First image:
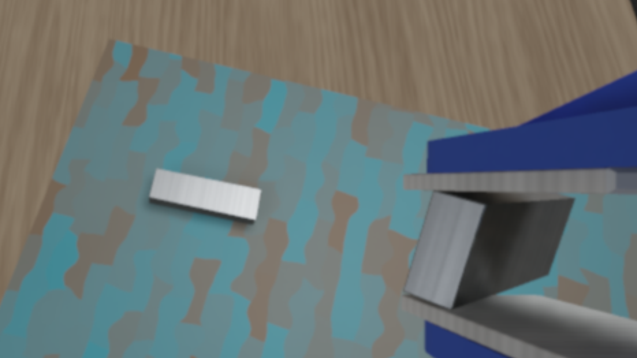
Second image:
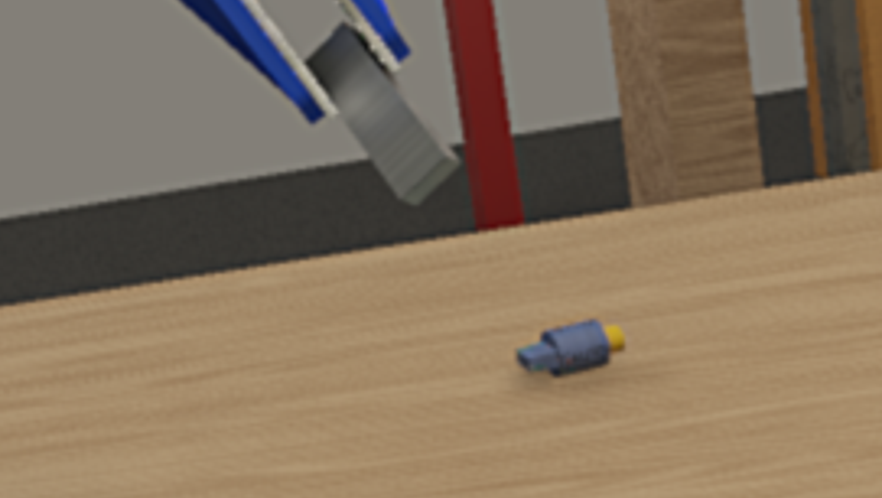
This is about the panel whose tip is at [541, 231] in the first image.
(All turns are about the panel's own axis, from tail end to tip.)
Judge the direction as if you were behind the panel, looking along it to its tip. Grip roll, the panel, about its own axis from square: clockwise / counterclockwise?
Clockwise

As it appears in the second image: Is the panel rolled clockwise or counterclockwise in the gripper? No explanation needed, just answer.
Counterclockwise
